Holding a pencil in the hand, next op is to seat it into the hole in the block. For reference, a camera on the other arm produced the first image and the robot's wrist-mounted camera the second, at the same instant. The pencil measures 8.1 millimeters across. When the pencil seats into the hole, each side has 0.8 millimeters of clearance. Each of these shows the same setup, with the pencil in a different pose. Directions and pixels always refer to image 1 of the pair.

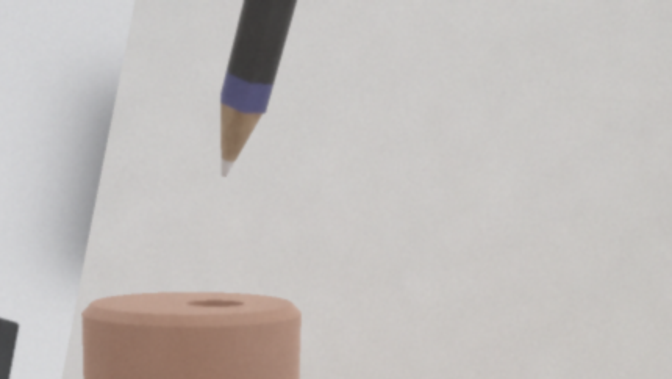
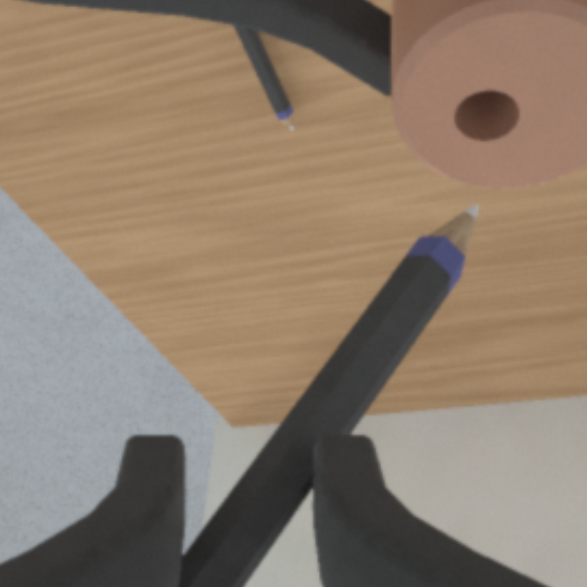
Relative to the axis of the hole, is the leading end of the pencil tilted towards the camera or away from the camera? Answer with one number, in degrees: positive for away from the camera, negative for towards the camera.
+23

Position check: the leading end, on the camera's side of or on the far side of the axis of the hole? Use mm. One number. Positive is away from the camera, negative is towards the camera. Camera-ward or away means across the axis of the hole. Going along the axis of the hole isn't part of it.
-2

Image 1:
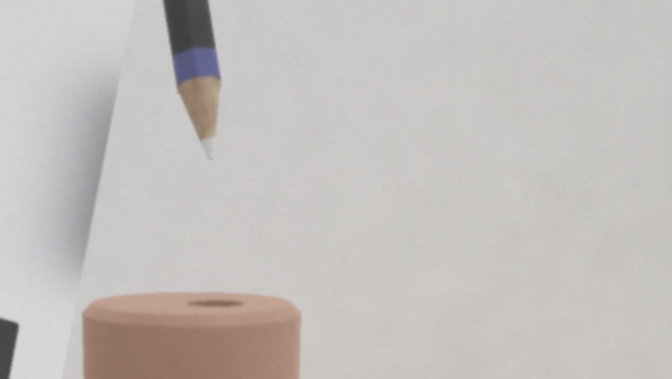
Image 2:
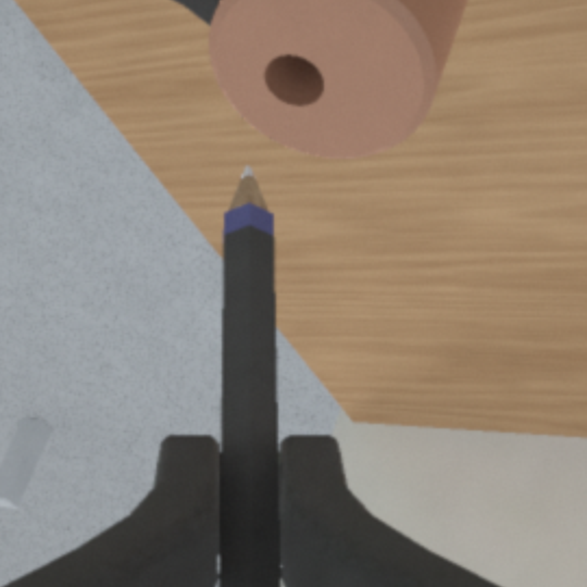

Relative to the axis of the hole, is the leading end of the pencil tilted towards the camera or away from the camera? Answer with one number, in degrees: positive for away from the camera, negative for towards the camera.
-14

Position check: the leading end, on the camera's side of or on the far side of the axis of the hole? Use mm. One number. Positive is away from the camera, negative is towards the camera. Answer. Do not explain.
-1

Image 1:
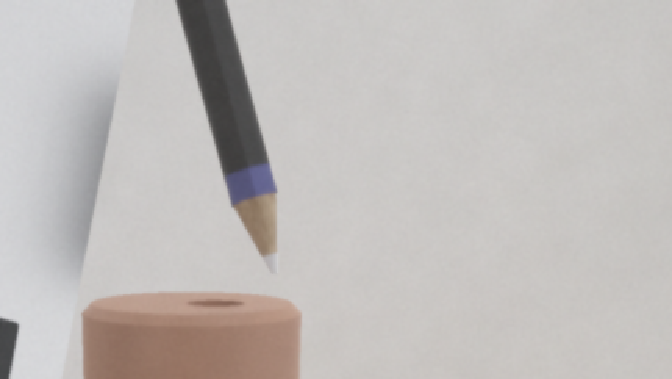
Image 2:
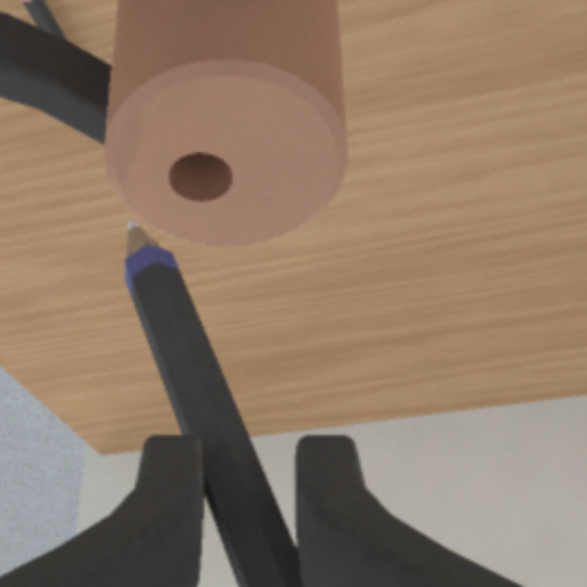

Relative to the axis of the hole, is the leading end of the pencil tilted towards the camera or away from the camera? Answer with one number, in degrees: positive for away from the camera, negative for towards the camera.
-8

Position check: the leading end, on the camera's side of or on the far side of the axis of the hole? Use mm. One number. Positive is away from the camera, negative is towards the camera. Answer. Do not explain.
-6

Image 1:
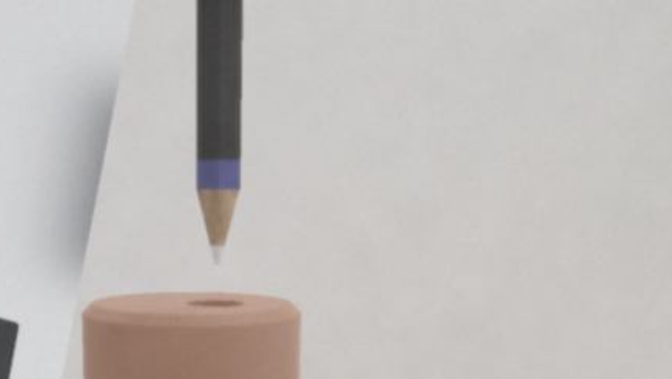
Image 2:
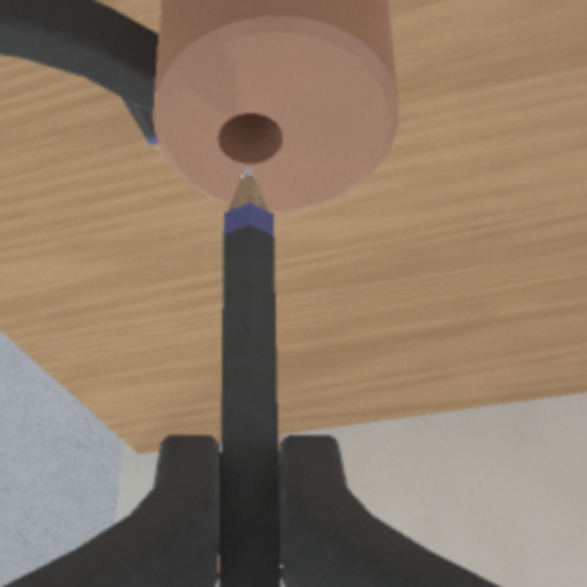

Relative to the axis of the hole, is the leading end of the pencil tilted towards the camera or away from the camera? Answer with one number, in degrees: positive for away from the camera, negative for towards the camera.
0

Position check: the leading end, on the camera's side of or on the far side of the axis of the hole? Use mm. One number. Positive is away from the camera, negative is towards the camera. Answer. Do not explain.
0

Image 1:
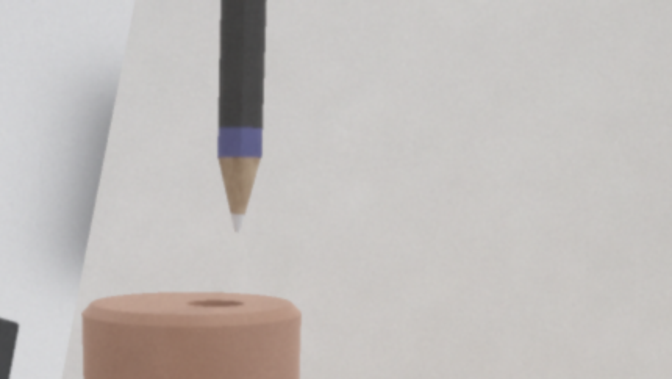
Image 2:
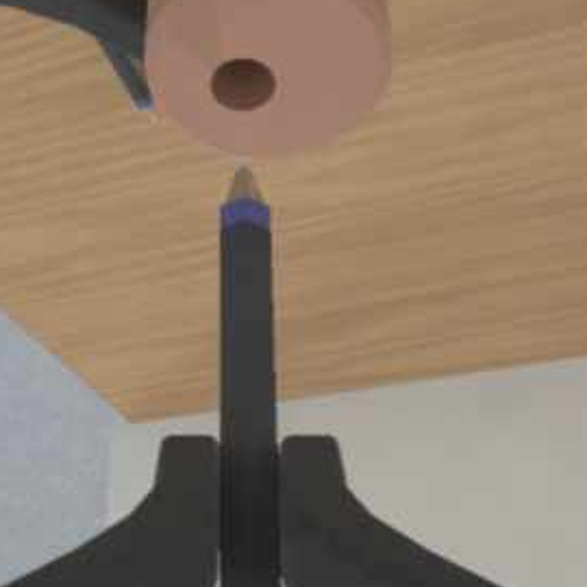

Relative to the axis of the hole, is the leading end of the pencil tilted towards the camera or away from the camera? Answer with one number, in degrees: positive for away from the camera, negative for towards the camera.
-1

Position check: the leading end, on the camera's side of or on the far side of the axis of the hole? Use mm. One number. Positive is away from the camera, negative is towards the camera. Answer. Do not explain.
+3

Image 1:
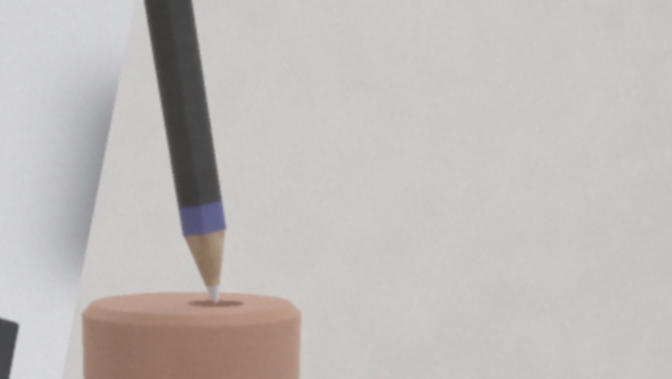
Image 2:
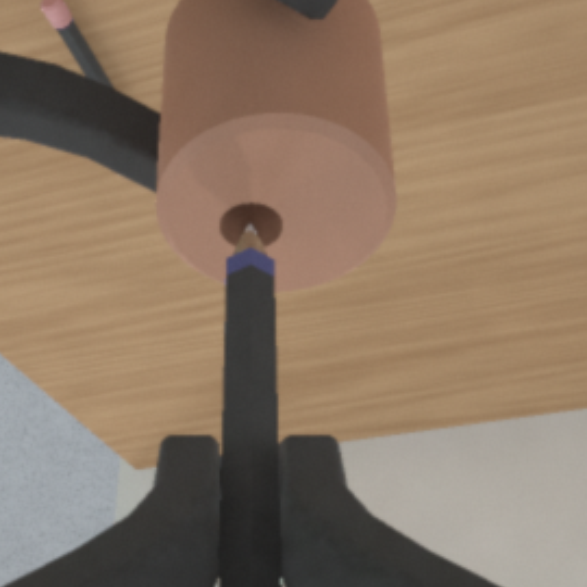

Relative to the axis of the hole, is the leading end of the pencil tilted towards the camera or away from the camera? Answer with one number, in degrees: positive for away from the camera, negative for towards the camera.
+7

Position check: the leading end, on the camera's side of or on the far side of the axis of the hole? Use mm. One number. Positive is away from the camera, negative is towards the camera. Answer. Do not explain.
0
